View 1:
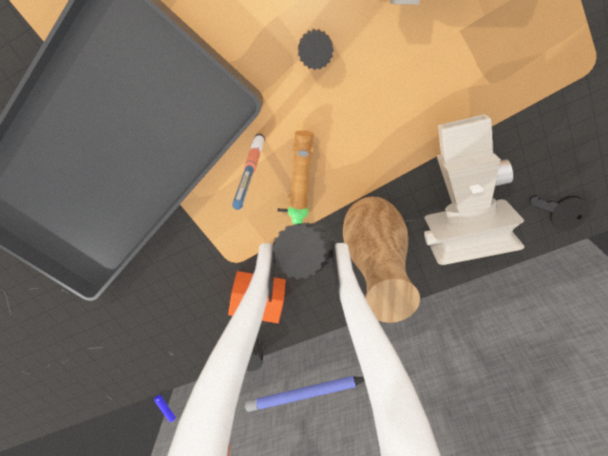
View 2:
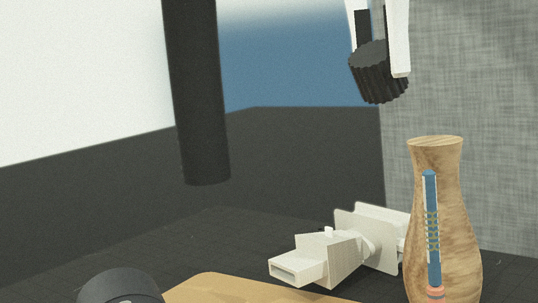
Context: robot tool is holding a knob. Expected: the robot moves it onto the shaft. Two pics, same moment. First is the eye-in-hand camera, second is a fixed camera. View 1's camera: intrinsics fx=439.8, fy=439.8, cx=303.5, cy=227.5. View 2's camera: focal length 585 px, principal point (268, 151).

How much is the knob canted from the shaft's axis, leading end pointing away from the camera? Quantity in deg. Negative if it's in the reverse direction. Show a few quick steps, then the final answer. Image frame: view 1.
Leading end at (310, 247)
10 mm back along its center line: (304, 249)
If it were straight, that would be at (310, 260)
The difference has a component of 8.3 px nearer to the camera
At about 2.17 px/mm, that's 8.3 / 2.17 = 3.8 mm
Its back end leans asin(3.8 / 10) = 22° that way, so its leading end points further from the camera
Answer: 22
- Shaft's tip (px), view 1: (237, 206)
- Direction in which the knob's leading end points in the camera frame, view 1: [0.26, -0.03, 0.97]
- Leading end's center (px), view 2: (385, 89)
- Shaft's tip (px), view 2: (428, 170)
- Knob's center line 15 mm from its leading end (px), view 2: (374, 61)
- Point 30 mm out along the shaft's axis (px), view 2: (424, 92)
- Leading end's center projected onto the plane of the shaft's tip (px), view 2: (389, 154)
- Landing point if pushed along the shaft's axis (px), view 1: (310, 215)
